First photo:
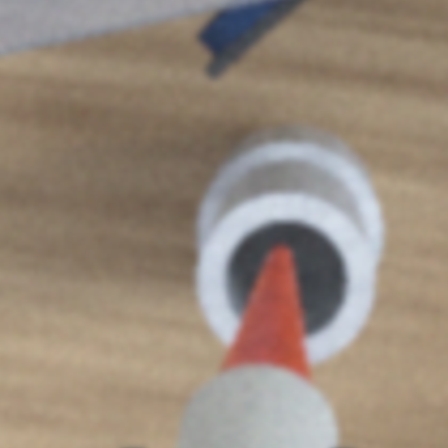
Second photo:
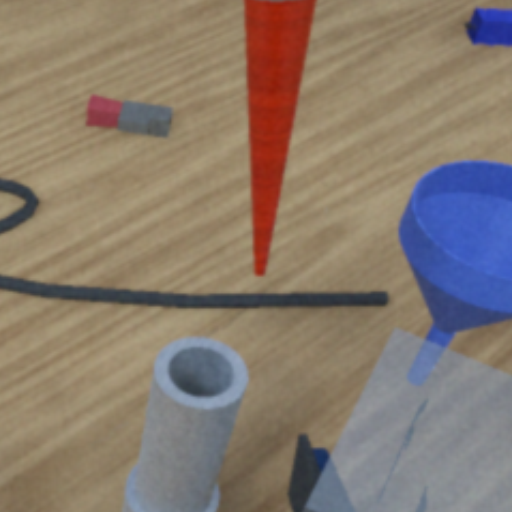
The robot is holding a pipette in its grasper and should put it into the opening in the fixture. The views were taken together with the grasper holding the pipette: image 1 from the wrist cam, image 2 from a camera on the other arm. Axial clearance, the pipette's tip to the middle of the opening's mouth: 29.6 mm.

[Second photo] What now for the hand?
Tilt the pipette's rear end 10 deg to the right and 6 deg toward the viewer, pivoting on its leading end. Shift the pipette 5.7 mm to the left and 2.5 mm away from the viewer. Then guide it straight in.
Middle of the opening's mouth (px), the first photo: x=286, y=281
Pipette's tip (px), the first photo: x=280, y=256
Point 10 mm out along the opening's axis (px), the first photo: x=285, y=293
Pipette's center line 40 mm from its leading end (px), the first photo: x=260, y=419
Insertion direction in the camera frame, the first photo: [-0.01, -0.20, 0.98]
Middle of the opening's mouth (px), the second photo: x=201, y=371
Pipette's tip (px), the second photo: x=259, y=273
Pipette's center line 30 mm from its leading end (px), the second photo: x=273, y=89
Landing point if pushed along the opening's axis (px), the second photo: x=227, y=388
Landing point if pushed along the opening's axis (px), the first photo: x=283, y=222
